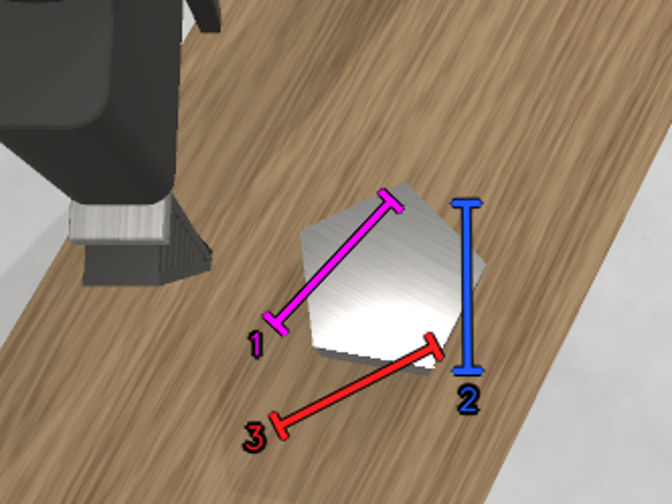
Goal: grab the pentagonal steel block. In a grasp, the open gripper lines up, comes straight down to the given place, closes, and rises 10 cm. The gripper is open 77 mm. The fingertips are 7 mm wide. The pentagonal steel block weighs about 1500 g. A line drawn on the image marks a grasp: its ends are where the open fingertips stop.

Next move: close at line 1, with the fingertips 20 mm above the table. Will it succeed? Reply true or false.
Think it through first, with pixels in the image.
Open fingertips: (275, 323) and (390, 200)
Way in: a finger hits the pentagonal steel block at (396, 191).
Answer: false
